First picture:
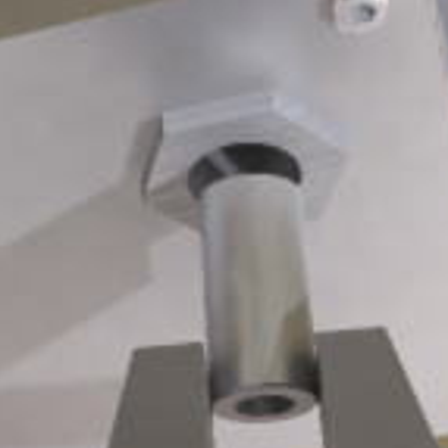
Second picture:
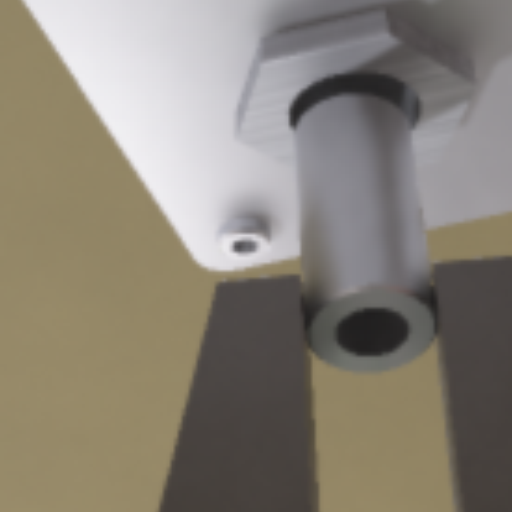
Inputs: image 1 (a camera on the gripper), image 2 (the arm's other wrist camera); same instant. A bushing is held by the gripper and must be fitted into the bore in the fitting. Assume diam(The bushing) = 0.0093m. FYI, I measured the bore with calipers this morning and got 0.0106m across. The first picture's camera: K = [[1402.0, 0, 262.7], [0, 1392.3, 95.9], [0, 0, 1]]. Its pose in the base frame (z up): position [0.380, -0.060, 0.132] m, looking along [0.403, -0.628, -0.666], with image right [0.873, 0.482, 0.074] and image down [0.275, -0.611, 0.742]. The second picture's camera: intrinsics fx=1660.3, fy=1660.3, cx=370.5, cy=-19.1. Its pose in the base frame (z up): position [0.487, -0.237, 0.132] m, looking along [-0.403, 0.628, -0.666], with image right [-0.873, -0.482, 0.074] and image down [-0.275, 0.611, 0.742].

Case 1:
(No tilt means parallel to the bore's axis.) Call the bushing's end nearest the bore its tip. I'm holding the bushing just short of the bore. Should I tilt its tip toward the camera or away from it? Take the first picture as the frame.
Away from the camera.
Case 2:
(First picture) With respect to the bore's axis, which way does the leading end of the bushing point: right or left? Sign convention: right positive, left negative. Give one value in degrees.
1
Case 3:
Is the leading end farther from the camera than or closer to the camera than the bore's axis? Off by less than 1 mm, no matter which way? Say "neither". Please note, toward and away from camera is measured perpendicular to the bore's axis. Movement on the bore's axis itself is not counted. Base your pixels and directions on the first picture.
neither
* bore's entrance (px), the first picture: (244, 179)
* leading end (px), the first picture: (250, 198)
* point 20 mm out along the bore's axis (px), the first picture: (260, 368)
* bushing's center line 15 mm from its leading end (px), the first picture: (261, 353)
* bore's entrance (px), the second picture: (355, 113)
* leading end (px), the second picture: (352, 137)
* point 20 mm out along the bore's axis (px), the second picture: (373, 336)
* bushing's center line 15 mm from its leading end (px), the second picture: (367, 282)
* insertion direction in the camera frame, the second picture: [-0.07, -0.74, 0.67]
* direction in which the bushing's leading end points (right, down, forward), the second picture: [-0.08, -0.61, 0.79]
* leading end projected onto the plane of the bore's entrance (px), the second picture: (350, 114)
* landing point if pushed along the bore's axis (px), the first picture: (248, 178)
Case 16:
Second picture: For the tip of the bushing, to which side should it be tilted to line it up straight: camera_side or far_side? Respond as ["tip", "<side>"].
["tip", "camera_side"]
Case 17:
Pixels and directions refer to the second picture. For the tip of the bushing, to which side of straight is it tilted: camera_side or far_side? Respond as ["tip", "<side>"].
["tip", "far_side"]
